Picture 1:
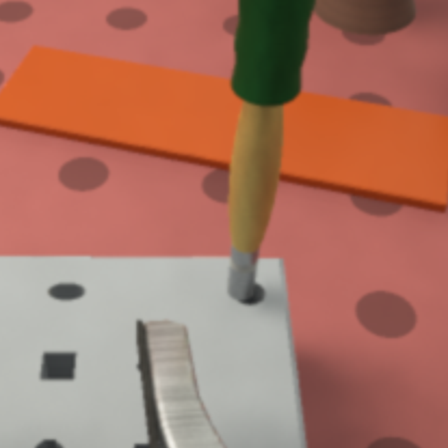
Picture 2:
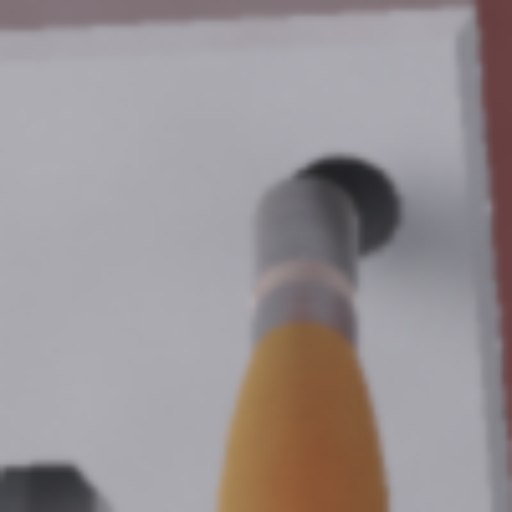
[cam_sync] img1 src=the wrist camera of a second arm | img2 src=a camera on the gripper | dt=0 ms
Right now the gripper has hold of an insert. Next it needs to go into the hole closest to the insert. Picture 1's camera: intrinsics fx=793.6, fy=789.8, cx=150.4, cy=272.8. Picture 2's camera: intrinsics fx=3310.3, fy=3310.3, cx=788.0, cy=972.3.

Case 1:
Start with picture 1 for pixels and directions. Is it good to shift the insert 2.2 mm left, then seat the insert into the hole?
Not yet. That move goes the wrong way. Shift the insert 2.2 mm right. Then push it straight in.
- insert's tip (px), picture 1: (240, 290)
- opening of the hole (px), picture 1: (249, 292)
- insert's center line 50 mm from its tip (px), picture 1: (261, 123)
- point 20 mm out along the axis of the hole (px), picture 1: (257, 234)
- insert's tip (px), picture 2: (306, 219)
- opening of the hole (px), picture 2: (342, 209)
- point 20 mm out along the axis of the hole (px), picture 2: (342, 381)
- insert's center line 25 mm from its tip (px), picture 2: (304, 447)
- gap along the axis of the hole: 0.9 mm
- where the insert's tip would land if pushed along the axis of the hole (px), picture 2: (306, 212)
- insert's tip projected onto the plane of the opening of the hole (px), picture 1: (239, 292)
